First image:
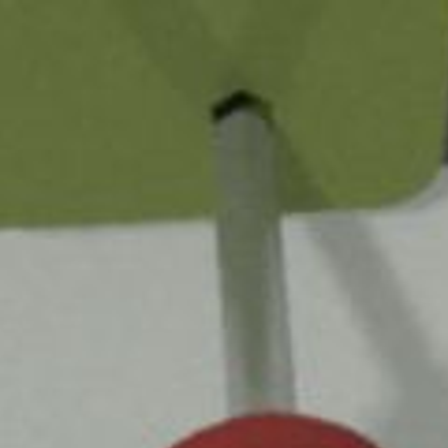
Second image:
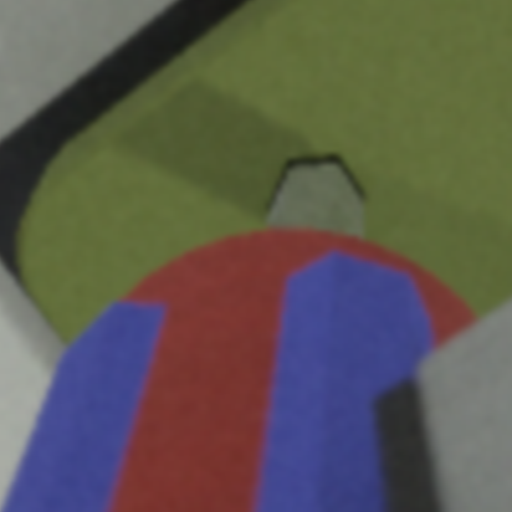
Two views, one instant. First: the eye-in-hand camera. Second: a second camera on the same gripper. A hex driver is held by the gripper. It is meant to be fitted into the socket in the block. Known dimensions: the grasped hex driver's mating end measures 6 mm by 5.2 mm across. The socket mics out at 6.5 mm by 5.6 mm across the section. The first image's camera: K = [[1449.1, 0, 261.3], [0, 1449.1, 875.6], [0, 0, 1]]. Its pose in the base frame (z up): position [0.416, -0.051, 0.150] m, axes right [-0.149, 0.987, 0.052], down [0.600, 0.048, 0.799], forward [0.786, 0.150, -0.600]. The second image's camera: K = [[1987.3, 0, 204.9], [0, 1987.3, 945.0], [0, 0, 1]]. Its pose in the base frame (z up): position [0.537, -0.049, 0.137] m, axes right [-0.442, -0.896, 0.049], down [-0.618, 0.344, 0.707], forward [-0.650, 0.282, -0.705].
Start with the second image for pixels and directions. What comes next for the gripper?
It's lined up and straight, so push it straight in.
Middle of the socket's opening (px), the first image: (242, 120)
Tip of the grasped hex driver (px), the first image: (241, 135)
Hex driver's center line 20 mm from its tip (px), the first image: (253, 293)
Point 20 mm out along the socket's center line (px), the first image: (254, 276)
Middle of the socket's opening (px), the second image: (316, 201)
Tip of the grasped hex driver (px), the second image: (317, 206)
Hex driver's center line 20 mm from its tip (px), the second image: (306, 305)
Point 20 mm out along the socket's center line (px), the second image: (307, 299)
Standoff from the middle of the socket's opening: 1.8 mm
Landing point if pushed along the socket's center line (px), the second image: (317, 198)
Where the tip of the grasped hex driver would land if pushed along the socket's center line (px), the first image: (240, 121)
